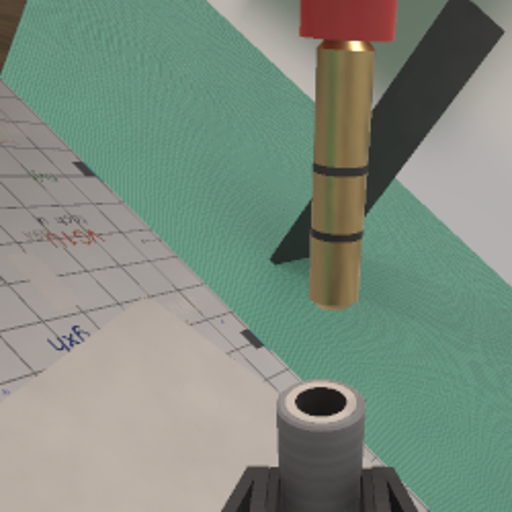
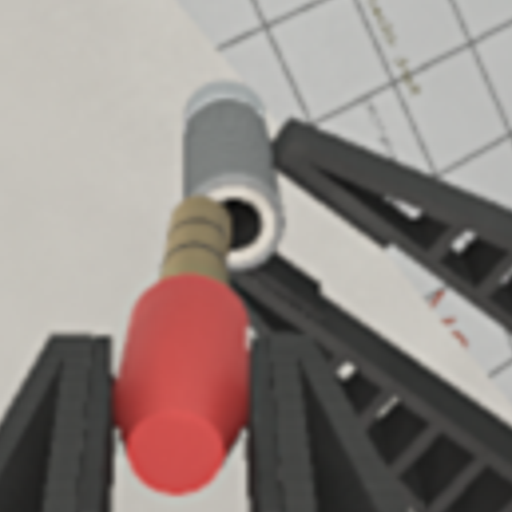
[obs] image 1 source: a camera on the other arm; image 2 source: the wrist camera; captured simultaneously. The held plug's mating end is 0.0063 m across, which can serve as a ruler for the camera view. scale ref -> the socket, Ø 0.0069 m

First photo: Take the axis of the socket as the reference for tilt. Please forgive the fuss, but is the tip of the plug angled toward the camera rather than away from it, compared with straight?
Yes
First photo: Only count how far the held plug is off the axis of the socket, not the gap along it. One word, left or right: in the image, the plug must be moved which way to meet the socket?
left
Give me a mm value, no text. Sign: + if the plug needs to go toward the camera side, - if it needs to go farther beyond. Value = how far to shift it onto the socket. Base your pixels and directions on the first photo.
6.1
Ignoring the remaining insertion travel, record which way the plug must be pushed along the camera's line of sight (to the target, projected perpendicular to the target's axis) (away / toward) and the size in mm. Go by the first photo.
Toward, 6.1 mm
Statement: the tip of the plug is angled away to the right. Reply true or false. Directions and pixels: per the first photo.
false
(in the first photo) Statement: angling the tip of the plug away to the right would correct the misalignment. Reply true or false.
true
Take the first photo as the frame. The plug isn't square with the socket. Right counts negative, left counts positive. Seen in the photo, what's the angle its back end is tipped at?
-2°
